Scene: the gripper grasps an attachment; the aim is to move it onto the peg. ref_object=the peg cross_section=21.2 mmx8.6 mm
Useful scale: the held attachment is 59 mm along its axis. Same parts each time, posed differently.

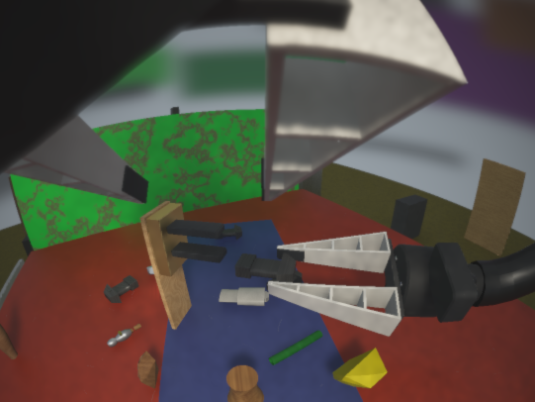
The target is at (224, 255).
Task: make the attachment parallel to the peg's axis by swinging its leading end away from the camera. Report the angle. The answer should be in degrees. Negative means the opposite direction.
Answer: 0

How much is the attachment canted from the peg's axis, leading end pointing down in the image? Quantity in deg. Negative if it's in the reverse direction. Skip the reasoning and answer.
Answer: 0

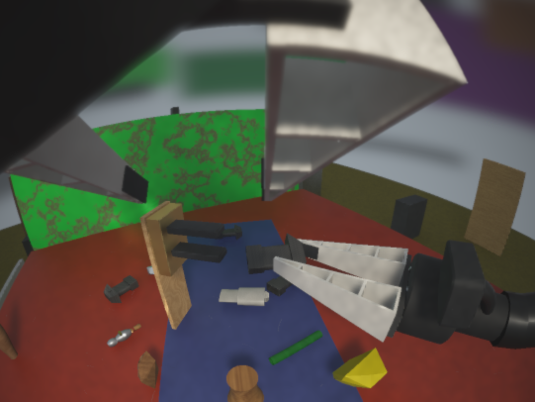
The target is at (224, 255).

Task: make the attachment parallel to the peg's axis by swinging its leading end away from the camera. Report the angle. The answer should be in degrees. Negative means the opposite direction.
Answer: 18

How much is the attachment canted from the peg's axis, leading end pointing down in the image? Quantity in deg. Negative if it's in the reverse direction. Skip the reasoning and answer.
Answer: 13

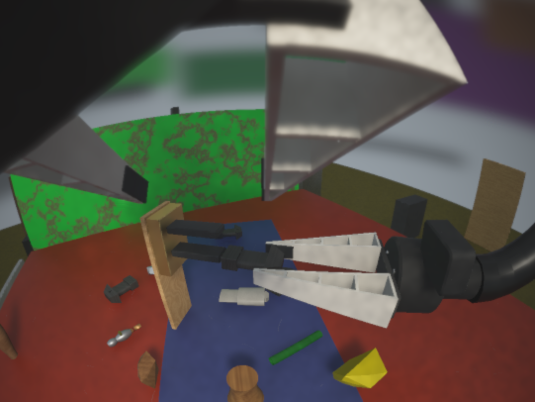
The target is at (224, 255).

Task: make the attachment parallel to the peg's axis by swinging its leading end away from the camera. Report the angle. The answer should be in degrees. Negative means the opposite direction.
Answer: 3

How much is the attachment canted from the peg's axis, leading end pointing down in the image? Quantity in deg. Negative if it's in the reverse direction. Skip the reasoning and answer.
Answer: -1

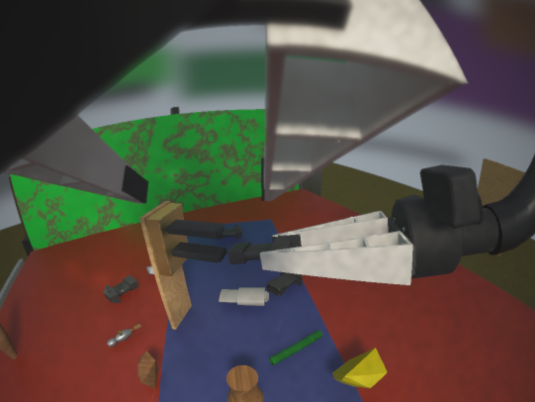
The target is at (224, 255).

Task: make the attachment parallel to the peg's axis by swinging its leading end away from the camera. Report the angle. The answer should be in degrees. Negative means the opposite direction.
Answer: -5

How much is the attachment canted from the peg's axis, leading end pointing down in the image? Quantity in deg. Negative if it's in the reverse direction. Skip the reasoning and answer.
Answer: 9

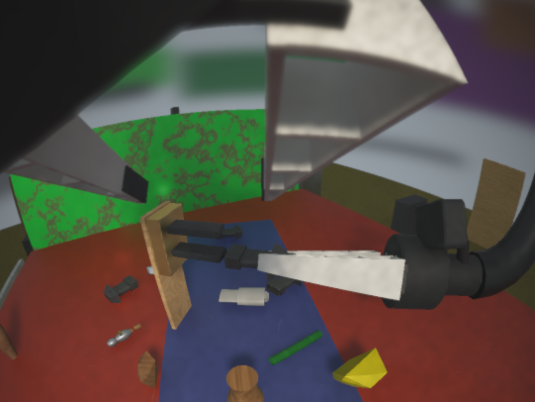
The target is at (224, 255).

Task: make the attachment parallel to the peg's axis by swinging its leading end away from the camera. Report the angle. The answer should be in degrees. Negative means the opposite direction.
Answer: 0

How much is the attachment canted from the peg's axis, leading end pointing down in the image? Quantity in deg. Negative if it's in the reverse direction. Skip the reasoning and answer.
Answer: 0

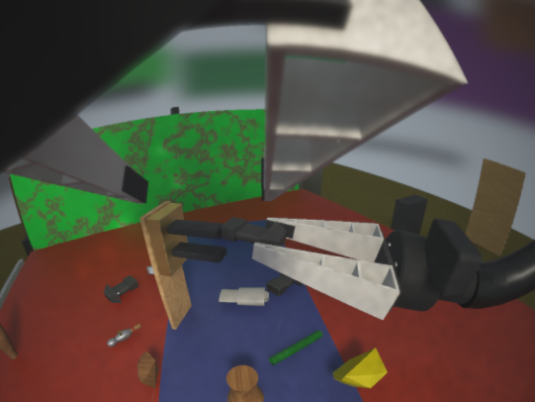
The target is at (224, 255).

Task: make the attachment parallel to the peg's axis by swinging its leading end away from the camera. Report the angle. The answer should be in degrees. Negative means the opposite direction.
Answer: -5

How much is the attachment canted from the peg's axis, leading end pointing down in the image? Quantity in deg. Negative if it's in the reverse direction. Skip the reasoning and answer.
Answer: -9

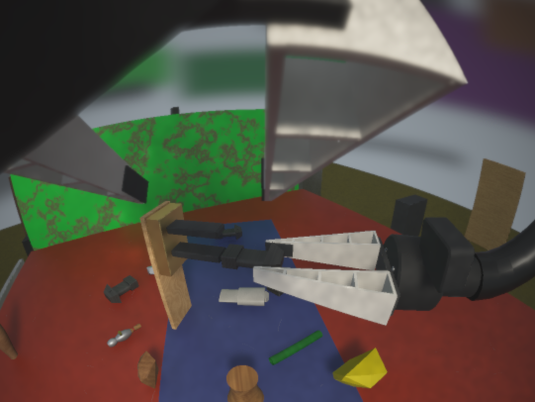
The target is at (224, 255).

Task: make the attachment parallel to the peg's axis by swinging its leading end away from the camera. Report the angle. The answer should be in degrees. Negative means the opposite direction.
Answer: 0

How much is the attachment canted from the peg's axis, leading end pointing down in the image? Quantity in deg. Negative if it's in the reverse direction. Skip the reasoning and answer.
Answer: 0

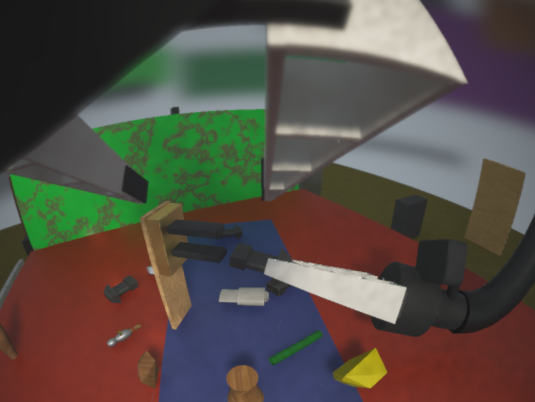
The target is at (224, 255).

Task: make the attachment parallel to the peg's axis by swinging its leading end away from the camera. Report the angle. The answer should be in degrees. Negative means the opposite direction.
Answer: 6

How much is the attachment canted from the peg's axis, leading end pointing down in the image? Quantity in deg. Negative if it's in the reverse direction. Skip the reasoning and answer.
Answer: -10
